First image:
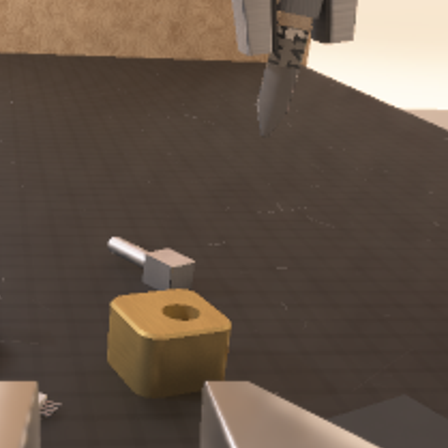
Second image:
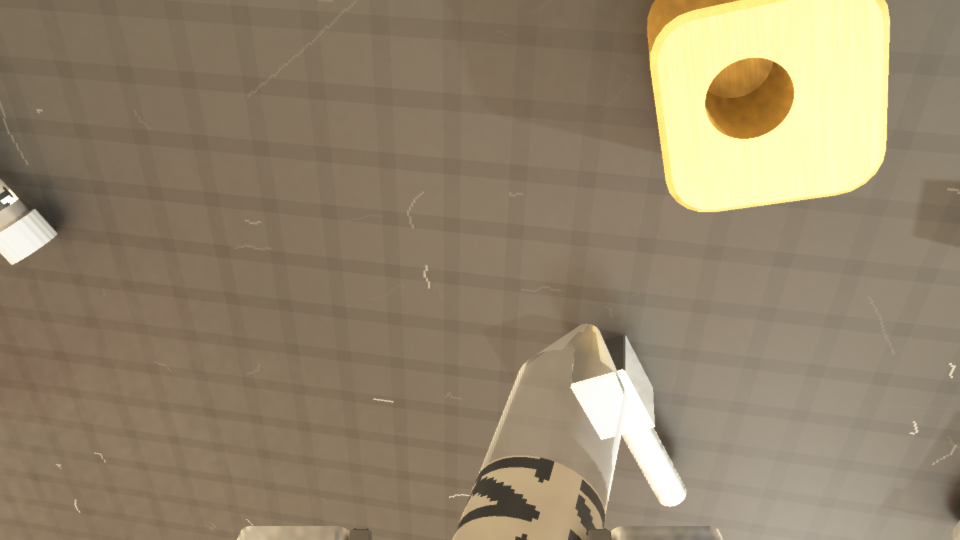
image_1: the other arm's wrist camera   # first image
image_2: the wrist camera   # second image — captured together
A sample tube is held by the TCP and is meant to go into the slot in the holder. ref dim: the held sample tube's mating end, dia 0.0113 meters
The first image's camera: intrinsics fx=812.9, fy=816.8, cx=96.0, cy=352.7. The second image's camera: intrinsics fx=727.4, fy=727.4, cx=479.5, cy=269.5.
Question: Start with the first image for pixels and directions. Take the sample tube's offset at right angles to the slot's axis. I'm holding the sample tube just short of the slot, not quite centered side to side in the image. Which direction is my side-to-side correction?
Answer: Leftward.
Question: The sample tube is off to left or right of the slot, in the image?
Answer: Right
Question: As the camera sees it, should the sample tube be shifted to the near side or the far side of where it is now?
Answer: the near side
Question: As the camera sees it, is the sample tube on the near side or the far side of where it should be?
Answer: the far side
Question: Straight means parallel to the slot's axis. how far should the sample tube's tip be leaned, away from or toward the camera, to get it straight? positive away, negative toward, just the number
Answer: +2°
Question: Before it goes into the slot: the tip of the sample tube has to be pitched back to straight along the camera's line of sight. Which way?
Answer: Away from the lens
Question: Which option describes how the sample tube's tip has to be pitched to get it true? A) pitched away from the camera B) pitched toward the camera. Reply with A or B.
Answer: A
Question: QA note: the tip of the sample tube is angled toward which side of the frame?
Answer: Left
